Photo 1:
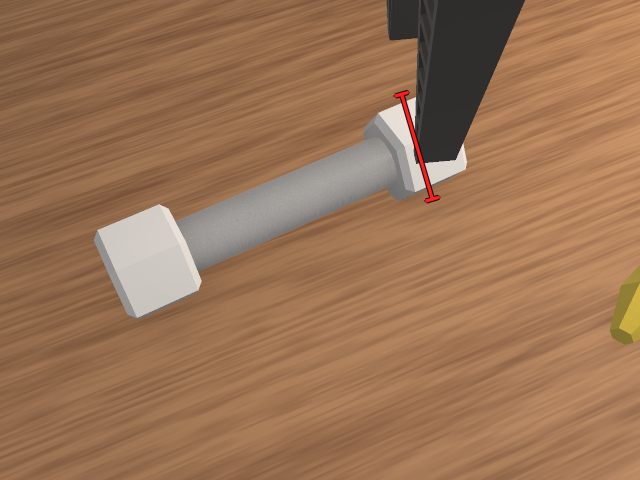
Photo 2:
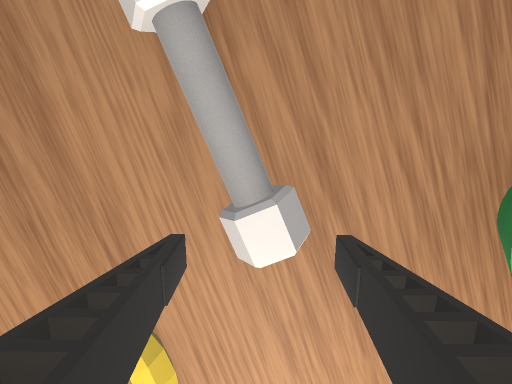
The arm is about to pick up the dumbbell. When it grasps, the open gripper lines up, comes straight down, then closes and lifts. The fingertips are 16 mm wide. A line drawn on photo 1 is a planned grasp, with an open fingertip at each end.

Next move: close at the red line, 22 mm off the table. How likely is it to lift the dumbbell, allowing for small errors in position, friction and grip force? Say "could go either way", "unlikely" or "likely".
unlikely
